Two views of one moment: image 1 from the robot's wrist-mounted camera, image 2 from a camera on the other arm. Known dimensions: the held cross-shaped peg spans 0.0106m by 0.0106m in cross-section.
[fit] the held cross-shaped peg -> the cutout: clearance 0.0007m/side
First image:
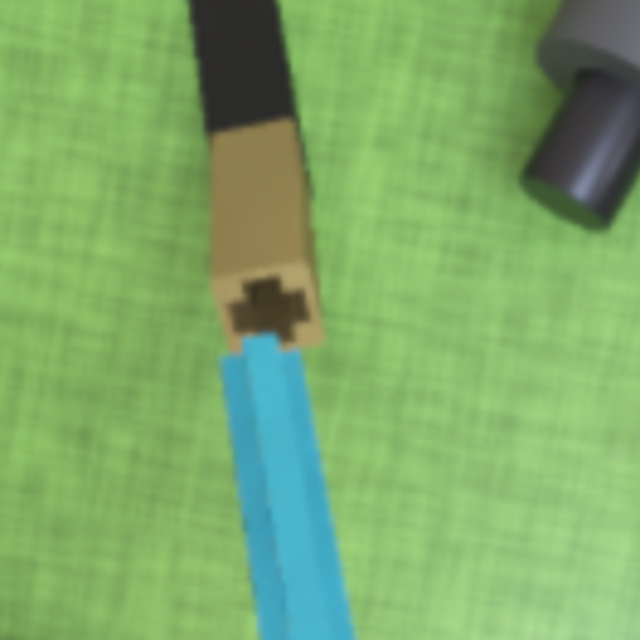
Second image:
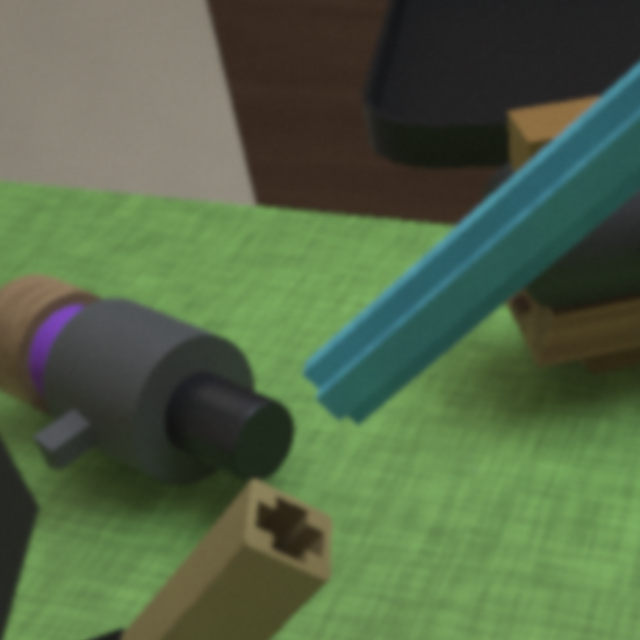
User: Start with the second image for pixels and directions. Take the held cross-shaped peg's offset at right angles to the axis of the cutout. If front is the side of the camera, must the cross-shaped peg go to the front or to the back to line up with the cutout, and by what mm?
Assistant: To the back, 3.6 mm.
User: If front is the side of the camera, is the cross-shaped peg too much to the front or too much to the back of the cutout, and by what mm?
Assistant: Too much to the front, 3.6 mm.
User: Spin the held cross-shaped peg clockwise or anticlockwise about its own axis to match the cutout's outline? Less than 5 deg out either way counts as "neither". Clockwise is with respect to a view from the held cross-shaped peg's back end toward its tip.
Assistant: anticlockwise
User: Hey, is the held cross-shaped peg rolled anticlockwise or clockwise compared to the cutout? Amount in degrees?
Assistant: clockwise, 11 deg
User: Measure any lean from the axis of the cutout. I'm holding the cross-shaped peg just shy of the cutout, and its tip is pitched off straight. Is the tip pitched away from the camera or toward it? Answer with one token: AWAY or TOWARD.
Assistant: TOWARD
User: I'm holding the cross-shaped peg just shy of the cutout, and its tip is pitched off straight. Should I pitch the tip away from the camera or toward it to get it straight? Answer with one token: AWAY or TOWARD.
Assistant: AWAY
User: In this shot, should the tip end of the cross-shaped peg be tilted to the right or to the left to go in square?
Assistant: It should be tilted to the right.
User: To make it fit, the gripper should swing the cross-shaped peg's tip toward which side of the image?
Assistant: Right
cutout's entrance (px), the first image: (269,312)
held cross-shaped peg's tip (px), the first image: (260,365)
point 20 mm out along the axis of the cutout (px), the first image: (273,392)
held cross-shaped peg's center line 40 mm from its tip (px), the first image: (301,607)
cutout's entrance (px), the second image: (290,529)
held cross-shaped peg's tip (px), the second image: (332,393)
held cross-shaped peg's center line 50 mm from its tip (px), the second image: (613,149)
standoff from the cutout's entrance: 25.8 mm
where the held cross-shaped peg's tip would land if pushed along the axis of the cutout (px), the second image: (238,504)
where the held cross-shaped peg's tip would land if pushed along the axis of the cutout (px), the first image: (255,260)
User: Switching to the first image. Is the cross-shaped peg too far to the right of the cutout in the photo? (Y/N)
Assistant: N
